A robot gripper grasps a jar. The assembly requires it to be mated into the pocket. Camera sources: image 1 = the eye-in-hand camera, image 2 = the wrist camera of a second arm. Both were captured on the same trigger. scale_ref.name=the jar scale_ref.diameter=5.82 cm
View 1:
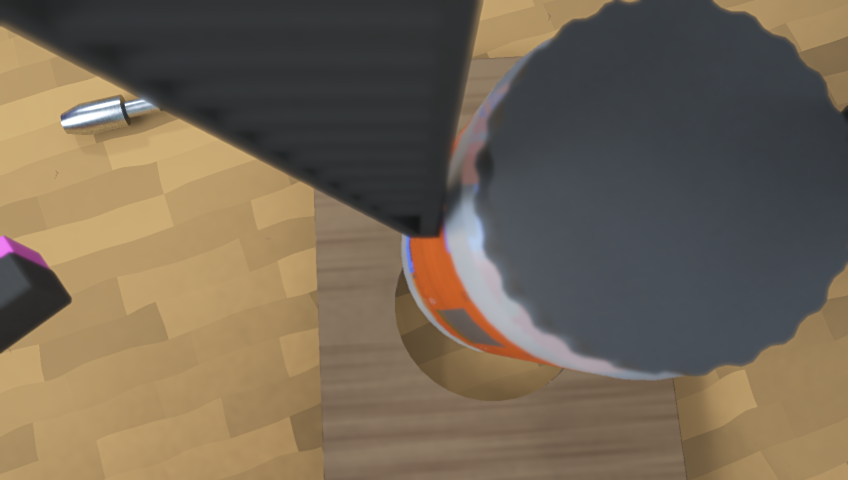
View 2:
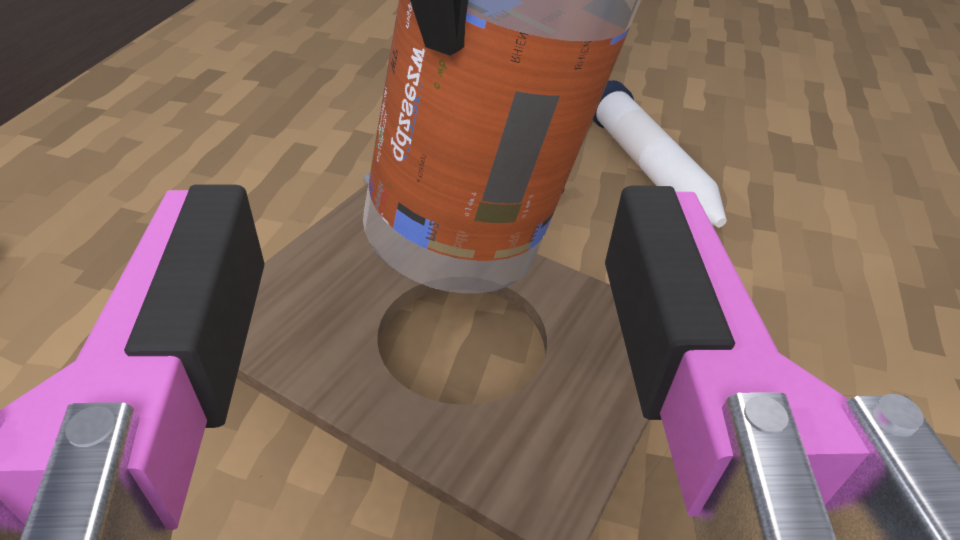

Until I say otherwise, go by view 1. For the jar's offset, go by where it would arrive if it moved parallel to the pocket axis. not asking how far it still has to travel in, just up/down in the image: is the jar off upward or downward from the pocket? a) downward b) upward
b
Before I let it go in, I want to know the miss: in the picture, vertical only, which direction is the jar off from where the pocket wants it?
Up
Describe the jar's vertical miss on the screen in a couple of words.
Too far up
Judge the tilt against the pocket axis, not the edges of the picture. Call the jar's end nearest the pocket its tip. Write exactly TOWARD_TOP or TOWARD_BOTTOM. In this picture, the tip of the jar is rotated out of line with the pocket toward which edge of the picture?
TOWARD_TOP
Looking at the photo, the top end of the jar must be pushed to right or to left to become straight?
left
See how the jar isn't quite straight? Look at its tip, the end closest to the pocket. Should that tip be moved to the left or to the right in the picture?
Right
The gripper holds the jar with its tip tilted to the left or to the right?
The tip is tilted to the left.
